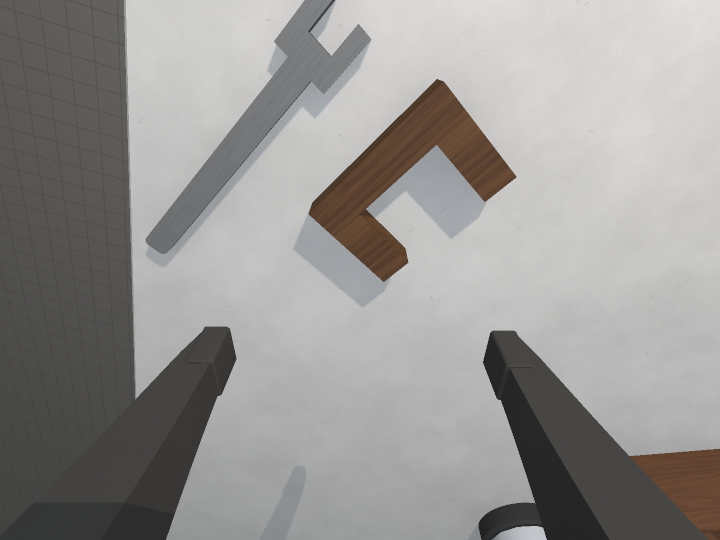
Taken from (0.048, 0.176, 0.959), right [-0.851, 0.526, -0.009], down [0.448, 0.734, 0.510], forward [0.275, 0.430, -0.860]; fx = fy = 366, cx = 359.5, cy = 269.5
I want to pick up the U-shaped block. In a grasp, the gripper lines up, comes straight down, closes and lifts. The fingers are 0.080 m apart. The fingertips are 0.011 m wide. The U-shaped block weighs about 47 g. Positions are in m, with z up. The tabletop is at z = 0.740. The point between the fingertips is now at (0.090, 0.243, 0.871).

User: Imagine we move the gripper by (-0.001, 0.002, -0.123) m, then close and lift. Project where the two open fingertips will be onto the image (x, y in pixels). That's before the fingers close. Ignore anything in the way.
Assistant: (299, 207) and (430, 209)

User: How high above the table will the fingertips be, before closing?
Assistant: 0.008 m

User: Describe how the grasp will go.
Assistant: It's held firmly, and lifts cleanly.

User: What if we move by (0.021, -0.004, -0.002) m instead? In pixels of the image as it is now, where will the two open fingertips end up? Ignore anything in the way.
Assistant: (179, 355) and (419, 359)

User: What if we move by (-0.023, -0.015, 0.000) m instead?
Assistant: (260, 276) and (543, 280)

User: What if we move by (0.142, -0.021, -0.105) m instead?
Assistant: (95, 297) and (219, 299)

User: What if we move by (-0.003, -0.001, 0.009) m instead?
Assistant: (231, 359) and (505, 363)

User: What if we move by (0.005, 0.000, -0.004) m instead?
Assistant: (226, 340) and (467, 343)

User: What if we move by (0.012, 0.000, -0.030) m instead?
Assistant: (234, 303) and (436, 306)

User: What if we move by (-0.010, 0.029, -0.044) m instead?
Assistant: (325, 309) and (504, 311)
